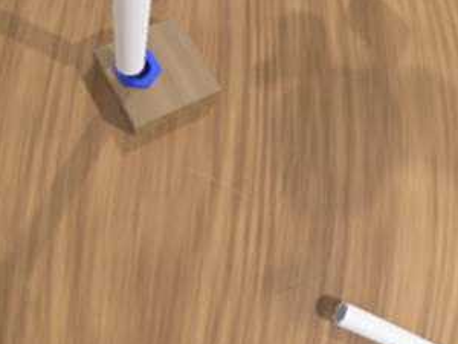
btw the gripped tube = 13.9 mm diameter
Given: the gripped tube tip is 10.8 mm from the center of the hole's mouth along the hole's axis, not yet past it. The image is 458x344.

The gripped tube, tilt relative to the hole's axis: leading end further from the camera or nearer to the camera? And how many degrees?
2° nearer
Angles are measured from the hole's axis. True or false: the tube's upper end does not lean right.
false
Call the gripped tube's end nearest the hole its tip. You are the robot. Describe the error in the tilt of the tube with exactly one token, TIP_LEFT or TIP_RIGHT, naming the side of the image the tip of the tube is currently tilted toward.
TIP_LEFT
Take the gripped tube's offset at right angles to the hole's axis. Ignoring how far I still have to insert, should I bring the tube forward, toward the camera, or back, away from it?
I should bring it back.
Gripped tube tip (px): (129, 62)
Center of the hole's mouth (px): (137, 67)
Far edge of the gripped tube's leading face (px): (129, 51)
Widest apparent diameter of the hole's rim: 27 px
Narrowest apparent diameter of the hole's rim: 23 px
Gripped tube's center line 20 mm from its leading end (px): (130, 42)
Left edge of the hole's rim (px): (123, 67)
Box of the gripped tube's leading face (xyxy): [115, 51, 143, 75]
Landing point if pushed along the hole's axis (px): (130, 71)
